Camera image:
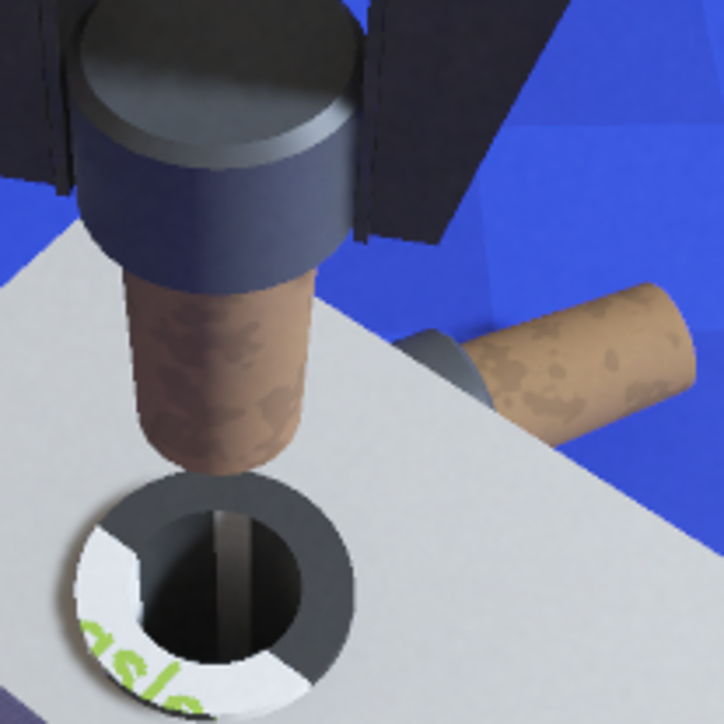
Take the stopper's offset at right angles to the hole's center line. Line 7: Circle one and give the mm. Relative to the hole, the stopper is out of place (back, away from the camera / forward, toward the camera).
Back, away from the camera, 3 mm

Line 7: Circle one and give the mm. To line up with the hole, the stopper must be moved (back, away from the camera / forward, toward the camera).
Forward, toward the camera, 3 mm

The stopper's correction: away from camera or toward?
Toward the camera.

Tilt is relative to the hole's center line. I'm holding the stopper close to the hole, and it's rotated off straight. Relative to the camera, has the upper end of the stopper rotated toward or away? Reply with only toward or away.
away

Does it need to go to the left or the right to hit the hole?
left

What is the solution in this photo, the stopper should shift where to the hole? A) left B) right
A
